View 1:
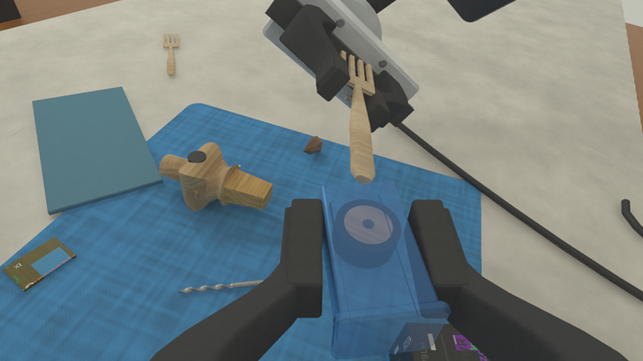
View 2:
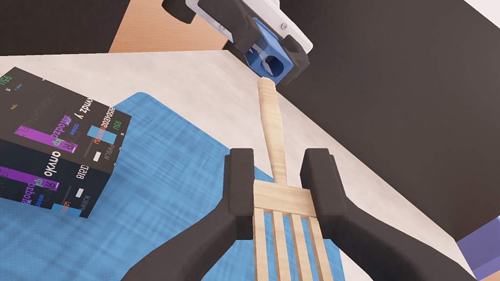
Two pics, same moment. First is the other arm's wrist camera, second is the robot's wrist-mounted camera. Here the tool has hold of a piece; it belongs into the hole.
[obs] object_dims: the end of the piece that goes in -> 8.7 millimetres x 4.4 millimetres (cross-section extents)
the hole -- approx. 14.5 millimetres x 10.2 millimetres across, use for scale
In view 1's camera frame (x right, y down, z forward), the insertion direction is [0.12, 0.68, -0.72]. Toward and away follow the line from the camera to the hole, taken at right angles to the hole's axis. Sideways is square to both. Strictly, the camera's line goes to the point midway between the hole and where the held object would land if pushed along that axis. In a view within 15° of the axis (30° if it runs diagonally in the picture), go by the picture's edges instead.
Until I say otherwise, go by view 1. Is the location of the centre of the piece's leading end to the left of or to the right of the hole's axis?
Right
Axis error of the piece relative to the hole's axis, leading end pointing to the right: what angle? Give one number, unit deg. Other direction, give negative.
-8
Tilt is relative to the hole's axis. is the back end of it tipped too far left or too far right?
right
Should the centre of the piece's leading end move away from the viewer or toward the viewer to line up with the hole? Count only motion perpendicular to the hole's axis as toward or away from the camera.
Toward
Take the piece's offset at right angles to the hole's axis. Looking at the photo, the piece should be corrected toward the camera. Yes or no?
Yes
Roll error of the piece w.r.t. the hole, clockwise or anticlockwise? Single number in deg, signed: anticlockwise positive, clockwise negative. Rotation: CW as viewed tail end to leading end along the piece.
25
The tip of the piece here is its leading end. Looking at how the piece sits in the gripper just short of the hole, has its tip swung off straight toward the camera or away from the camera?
Its tip has swung 7° toward the camera.
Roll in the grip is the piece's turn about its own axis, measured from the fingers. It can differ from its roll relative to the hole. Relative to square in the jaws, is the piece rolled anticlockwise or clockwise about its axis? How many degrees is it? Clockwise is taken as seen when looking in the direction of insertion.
15 degrees clockwise
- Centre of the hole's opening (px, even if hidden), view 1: (354, 202)
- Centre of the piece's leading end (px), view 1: (363, 179)
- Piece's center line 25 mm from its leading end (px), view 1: (360, 138)
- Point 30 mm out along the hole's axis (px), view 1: (338, 139)
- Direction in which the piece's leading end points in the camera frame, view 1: [-0.05, 0.62, -0.78]
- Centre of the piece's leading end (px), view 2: (265, 79)
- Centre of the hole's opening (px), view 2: (272, 66)
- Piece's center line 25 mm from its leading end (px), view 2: (269, 106)
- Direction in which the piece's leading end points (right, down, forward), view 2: [-0.03, -0.63, 0.78]
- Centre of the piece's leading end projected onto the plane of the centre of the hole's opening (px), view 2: (259, 67)
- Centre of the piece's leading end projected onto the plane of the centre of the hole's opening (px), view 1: (372, 211)
